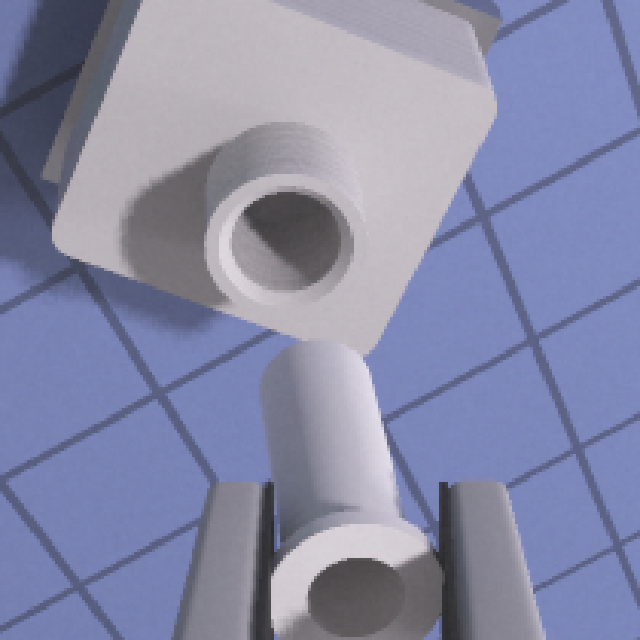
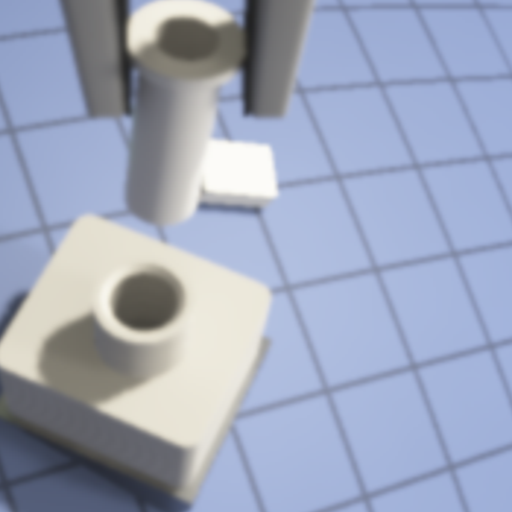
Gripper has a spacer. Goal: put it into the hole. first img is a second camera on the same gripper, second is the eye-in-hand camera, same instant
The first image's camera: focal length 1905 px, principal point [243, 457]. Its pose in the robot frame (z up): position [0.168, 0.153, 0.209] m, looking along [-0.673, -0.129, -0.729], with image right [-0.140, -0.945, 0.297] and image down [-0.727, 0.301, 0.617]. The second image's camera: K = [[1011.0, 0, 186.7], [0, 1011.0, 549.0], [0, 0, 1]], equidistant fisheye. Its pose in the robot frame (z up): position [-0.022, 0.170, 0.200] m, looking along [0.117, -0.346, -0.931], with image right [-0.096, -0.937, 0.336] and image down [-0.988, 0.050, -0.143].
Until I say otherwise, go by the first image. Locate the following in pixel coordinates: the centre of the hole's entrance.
[286, 247]
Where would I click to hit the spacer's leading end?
[315, 388]
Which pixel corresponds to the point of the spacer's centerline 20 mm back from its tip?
[337, 503]
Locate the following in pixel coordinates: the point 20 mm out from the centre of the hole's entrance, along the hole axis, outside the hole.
[291, 336]
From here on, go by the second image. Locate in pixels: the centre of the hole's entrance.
[143, 298]
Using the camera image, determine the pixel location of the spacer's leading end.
[160, 196]
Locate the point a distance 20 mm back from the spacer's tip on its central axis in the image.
[174, 109]
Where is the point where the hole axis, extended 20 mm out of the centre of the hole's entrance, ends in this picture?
[145, 234]
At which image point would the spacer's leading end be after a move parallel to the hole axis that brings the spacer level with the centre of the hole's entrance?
[154, 298]
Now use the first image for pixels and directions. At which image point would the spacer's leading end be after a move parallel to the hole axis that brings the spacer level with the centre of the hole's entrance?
[304, 248]
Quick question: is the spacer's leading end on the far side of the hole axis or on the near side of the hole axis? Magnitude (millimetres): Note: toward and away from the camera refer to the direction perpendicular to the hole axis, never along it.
0.2 mm to the far side
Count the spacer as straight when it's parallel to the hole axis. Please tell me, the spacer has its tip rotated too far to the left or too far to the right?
Too far to the left.
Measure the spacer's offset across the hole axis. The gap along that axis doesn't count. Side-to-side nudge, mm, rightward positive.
-2.0 mm
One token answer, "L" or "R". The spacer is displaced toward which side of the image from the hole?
R
